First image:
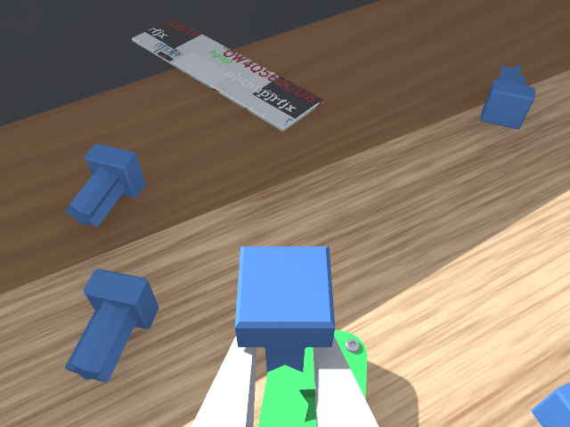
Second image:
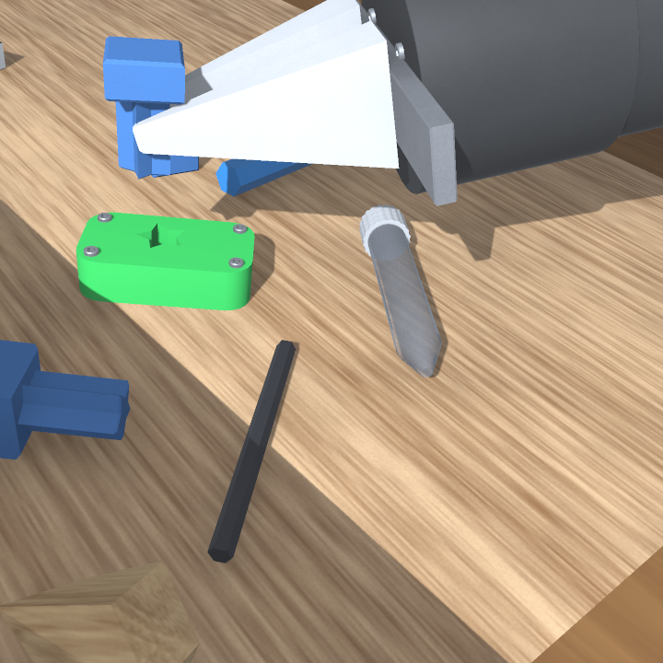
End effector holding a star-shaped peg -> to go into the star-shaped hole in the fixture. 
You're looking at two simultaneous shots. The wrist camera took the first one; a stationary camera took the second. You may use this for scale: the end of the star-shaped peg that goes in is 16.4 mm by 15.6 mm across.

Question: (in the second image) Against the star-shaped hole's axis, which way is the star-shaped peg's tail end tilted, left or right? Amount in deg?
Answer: 0°
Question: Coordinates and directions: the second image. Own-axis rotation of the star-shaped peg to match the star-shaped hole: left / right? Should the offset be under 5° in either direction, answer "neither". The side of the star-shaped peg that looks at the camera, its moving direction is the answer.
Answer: left
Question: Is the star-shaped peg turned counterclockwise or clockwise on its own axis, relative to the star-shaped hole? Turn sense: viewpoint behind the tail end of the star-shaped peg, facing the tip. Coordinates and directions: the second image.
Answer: counterclockwise
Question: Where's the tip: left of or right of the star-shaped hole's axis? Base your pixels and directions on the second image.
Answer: left
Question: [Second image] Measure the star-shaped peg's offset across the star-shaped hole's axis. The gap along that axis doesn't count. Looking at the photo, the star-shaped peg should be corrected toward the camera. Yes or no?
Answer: No
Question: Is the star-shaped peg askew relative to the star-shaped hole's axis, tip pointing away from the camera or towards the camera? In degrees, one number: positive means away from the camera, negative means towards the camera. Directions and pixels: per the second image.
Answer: 0
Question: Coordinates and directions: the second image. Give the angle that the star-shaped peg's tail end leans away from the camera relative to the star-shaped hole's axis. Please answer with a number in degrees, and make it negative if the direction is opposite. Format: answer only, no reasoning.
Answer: 0
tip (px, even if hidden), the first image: (284, 349)
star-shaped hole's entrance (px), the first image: (323, 402)
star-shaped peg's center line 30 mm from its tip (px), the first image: (284, 297)
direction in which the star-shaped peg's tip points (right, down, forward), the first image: [0.00, 0.64, 0.77]
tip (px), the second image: (147, 169)
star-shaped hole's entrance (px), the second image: (161, 236)
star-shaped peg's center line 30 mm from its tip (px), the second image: (144, 73)
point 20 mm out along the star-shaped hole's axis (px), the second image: (161, 184)
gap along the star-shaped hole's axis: 31.7 mm
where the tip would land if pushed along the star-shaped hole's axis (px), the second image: (149, 255)
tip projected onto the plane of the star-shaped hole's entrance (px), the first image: (284, 389)
